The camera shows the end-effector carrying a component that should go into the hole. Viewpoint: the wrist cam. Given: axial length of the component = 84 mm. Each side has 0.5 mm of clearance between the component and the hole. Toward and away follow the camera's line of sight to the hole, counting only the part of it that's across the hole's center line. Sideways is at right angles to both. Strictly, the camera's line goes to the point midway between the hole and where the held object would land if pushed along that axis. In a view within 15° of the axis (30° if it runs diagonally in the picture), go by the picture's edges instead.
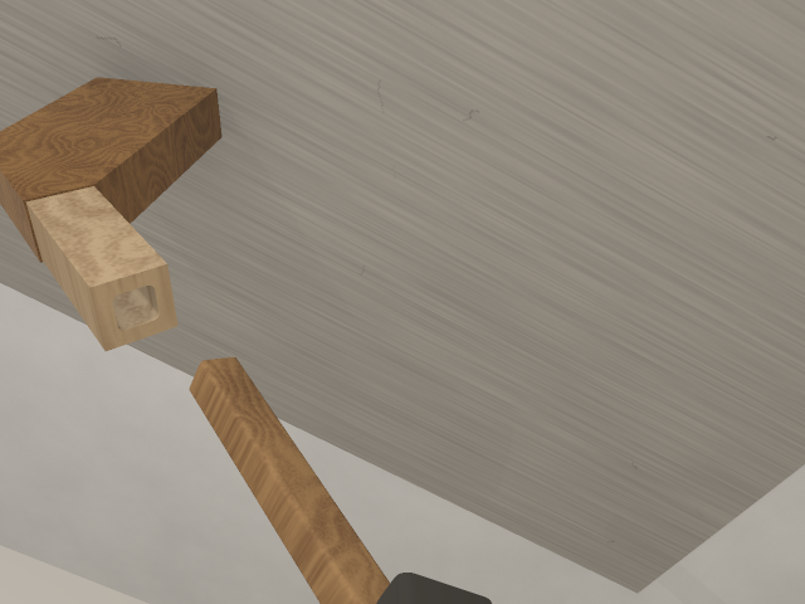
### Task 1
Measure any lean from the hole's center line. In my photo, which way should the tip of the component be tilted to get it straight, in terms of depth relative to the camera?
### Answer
Away from the camera

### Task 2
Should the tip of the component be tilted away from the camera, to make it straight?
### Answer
Yes

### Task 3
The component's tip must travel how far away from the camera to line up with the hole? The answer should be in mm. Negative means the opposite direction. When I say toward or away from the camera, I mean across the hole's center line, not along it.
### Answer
-2

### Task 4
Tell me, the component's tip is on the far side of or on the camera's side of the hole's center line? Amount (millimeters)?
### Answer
far side, 2 mm

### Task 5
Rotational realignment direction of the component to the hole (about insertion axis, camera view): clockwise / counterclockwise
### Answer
counterclockwise

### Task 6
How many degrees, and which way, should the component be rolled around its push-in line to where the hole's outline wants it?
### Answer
21.1° counterclockwise.

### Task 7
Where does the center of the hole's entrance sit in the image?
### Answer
(136, 307)

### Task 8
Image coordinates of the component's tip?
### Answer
(212, 373)

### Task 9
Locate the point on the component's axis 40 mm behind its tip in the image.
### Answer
(320, 540)

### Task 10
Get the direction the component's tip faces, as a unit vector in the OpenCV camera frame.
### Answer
[-0.58, -0.63, 0.52]

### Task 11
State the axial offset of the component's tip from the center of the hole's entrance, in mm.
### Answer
29 mm

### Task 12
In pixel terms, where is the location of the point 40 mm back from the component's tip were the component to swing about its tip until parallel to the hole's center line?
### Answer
(325, 507)

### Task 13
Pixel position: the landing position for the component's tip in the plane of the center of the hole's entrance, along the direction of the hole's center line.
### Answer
(153, 303)

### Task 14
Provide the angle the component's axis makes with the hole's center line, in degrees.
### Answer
12.4 deg
